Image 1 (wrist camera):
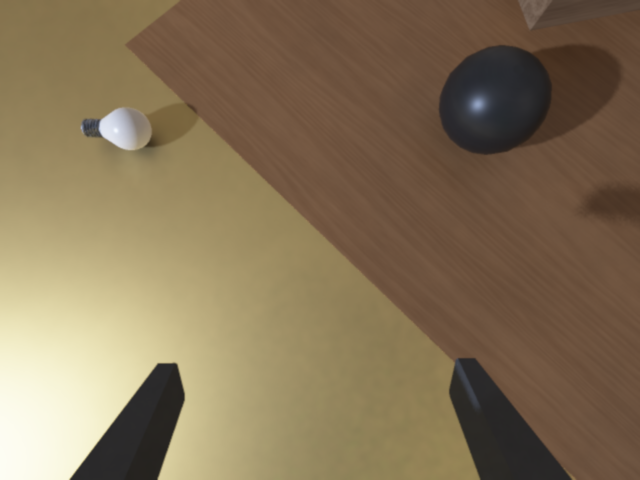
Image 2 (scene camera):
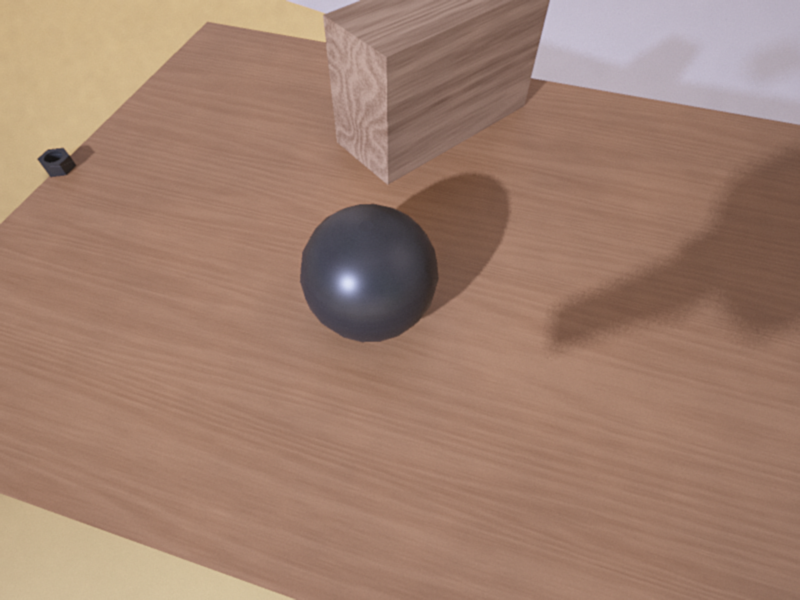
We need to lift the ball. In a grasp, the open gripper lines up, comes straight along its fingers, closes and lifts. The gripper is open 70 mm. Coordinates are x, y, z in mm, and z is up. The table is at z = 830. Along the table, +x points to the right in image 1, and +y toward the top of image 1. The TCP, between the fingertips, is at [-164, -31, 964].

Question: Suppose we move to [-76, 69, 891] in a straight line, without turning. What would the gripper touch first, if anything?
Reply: Nothing
